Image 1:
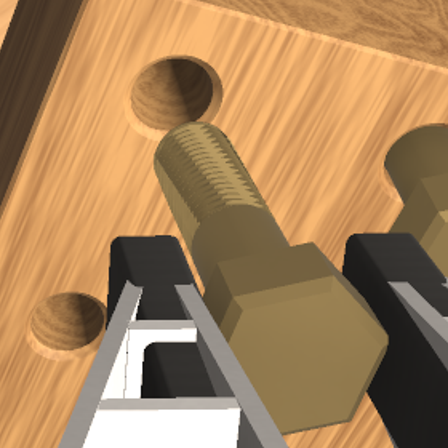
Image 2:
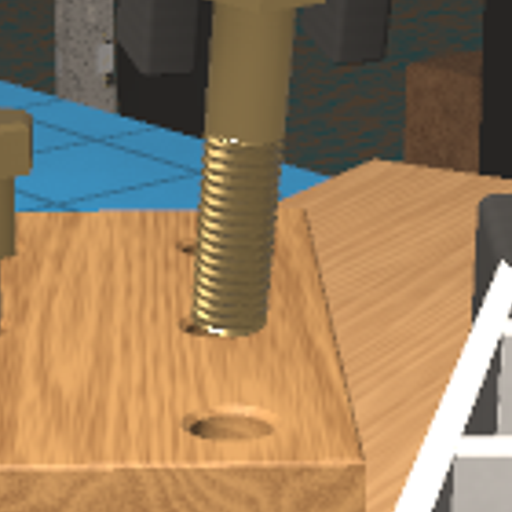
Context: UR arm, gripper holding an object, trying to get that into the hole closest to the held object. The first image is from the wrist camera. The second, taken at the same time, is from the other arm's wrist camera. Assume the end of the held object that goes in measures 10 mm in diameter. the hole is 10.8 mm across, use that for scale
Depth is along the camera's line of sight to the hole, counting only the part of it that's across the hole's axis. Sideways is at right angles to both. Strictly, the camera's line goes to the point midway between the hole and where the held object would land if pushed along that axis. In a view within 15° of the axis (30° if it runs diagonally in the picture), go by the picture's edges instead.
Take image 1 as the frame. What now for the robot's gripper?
Tilt the object's tail end 3.2 degrees to the left and 10.9 degrees away from the viewer, pivoting on its tip. Then slide it straight in.
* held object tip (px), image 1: x=192, y=157
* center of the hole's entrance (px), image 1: x=173, y=99
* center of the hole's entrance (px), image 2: x=230, y=422
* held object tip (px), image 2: x=228, y=319
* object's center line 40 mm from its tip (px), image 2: x=253, y=24
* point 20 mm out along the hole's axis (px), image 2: x=230, y=274
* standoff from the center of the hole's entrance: 13.9 mm
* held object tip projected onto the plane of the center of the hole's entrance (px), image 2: x=229, y=422
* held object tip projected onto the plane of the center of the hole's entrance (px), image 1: x=174, y=100
